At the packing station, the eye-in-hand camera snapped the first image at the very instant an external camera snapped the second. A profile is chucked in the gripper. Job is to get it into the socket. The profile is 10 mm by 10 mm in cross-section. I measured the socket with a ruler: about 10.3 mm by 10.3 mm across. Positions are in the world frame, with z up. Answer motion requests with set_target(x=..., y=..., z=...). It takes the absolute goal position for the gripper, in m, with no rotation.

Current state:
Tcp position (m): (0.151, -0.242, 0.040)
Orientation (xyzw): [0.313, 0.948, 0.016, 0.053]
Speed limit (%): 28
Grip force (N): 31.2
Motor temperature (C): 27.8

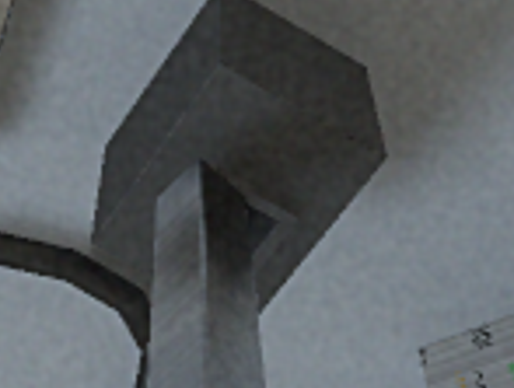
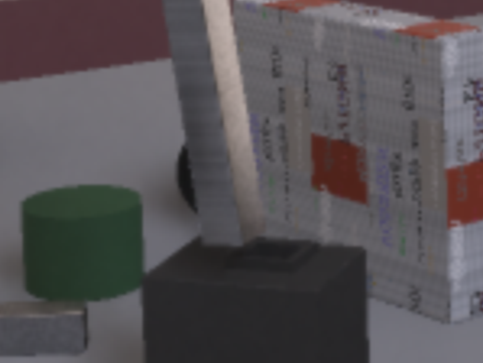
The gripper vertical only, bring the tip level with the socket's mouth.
set_target(x=0.151, y=-0.242, z=0.035)
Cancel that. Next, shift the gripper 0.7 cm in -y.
set_target(x=0.151, y=-0.249, z=0.040)
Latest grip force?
31.2 N
